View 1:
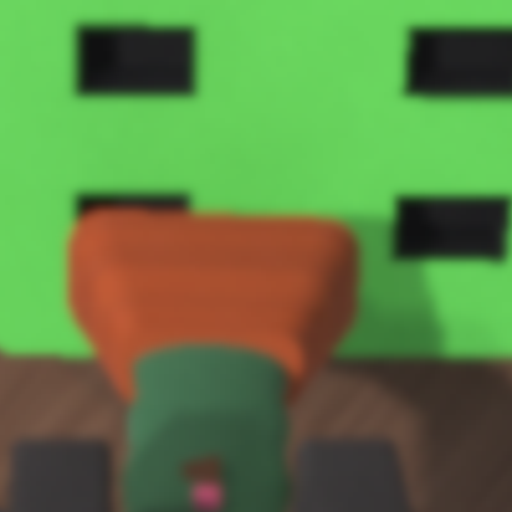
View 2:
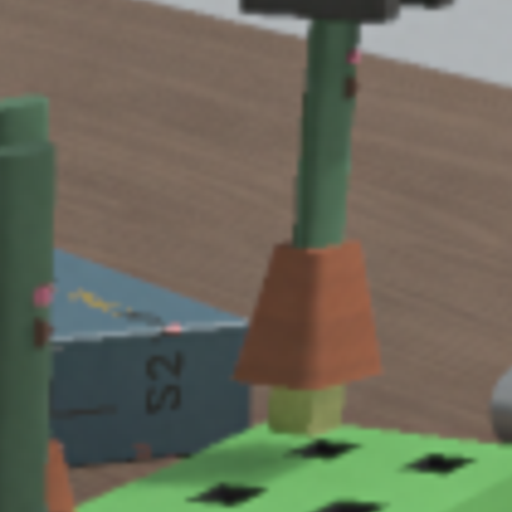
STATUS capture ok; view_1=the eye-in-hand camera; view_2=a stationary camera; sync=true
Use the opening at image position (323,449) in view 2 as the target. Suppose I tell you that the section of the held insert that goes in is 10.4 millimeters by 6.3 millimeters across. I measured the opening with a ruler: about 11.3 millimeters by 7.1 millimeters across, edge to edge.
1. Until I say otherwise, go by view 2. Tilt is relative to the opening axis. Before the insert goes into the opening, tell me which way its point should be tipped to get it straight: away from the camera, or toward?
Away
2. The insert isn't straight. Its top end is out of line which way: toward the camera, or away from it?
away
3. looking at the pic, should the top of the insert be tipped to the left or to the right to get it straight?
left
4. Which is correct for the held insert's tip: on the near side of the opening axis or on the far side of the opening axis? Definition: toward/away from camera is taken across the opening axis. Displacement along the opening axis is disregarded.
near side
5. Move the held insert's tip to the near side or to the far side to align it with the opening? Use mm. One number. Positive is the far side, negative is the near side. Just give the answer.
7.0
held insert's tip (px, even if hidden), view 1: (214, 243)
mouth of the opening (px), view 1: (132, 226)
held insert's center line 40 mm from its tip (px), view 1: (207, 461)
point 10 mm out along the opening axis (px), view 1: (135, 274)
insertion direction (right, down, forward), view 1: [-0.01, -0.44, 0.90]
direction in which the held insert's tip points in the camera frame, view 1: [0.06, -0.42, 0.90]
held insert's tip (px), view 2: (304, 430)
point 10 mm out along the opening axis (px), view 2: (326, 377)
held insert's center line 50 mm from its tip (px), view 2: (331, 59)
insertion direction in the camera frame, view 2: [-0.04, 1.00, 0.09]
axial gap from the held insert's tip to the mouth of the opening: 4.1 mm
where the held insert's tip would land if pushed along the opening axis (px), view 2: (303, 460)
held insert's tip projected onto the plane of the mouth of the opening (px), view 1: (211, 224)
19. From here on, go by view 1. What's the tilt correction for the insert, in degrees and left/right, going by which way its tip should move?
4° left
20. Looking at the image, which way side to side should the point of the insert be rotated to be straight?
Left
